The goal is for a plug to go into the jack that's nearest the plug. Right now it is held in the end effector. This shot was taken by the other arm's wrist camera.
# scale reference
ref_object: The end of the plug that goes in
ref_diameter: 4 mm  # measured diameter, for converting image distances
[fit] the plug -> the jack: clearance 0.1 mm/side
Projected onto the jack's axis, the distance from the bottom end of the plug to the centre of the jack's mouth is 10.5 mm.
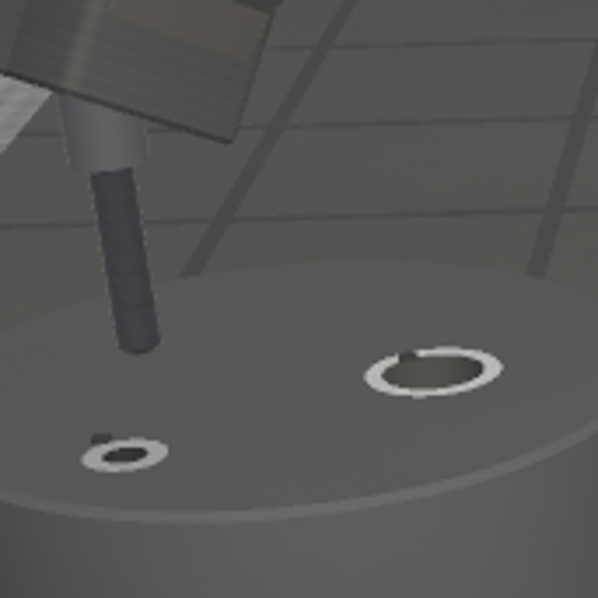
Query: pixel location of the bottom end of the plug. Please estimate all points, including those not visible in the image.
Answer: [140, 349]
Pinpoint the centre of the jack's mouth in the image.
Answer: [125, 455]
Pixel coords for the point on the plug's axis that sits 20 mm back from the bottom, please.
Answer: [105, 139]
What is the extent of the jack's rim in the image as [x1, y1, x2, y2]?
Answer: [101, 447, 148, 464]
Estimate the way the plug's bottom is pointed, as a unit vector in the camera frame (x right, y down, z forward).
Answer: [0.05, 0.93, 0.35]
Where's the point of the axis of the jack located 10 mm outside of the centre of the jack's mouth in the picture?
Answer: [112, 354]
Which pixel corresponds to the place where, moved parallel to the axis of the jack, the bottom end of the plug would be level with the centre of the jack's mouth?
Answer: [153, 456]
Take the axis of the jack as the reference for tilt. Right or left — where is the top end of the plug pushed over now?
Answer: It is pushed over to the left.
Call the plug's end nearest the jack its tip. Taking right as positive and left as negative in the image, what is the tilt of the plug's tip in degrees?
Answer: 2.2°
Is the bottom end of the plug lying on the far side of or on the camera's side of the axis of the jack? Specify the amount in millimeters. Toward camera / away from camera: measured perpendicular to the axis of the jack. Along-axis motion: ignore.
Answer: camera's side, 1.0 mm
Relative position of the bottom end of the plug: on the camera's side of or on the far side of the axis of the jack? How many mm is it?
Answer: camera's side, 1.0 mm
